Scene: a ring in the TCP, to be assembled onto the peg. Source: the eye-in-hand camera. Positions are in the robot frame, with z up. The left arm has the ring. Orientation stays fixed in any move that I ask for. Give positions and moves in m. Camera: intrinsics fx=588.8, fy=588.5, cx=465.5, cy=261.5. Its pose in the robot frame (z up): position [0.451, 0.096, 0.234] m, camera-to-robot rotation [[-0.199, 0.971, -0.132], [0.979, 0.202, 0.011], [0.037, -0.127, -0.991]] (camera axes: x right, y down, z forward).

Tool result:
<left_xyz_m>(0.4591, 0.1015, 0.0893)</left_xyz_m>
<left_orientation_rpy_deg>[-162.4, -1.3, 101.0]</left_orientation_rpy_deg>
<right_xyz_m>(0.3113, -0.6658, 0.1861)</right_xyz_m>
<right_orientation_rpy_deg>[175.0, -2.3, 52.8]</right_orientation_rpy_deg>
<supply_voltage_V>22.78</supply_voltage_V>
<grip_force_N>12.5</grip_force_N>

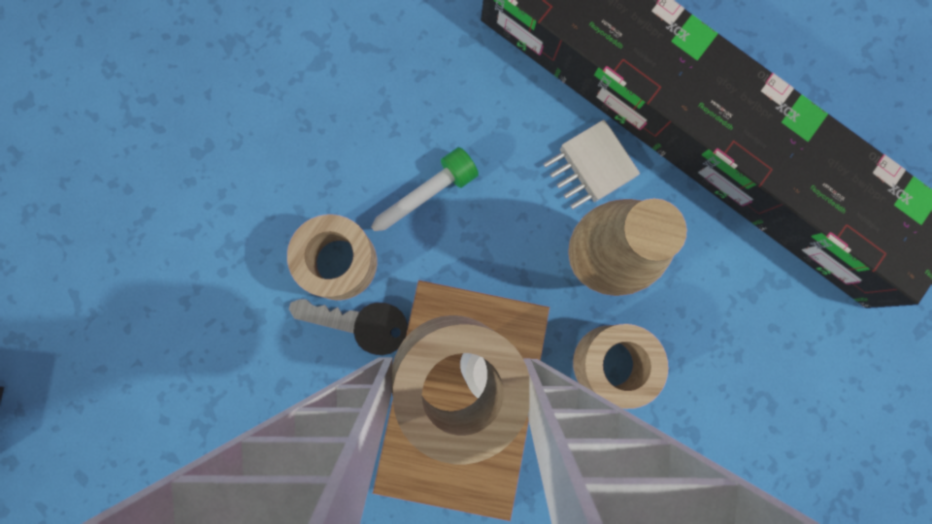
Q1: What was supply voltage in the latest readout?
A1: 22.78 V

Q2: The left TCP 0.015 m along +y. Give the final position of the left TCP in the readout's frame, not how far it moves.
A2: (0.4591, 0.1165, 0.0893)

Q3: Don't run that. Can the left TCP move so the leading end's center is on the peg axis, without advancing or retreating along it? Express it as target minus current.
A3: (-0.0020, 0.0124, 0.0000)
